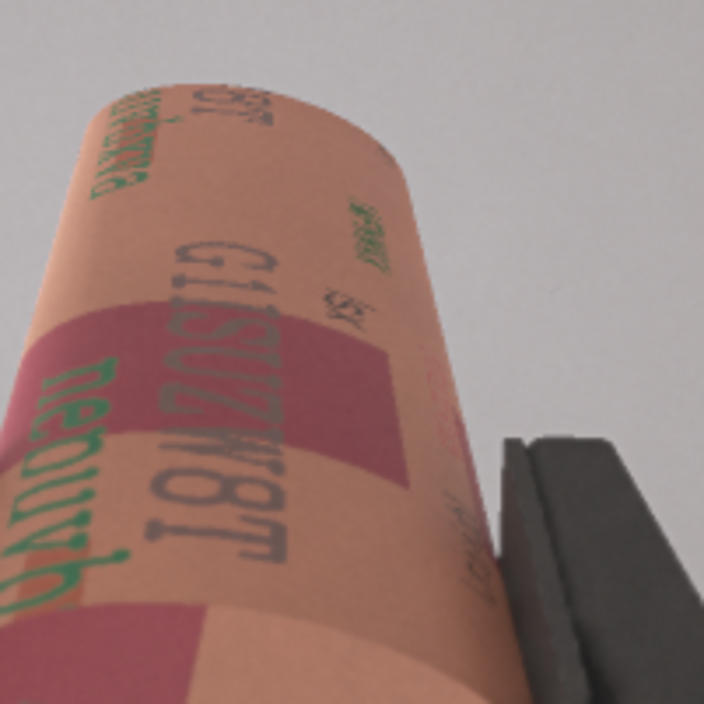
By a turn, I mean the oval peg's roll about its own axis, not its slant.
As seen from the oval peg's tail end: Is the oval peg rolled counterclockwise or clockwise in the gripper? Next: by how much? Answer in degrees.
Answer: clockwise, 11°
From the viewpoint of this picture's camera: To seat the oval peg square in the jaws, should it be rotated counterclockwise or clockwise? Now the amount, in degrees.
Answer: counterclockwise, 11°
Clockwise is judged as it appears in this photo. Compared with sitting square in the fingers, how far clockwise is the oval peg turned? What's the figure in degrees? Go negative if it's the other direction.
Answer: 11
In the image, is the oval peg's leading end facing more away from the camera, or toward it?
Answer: away
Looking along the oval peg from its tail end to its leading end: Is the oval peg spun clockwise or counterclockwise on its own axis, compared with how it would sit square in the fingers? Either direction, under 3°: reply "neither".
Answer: clockwise
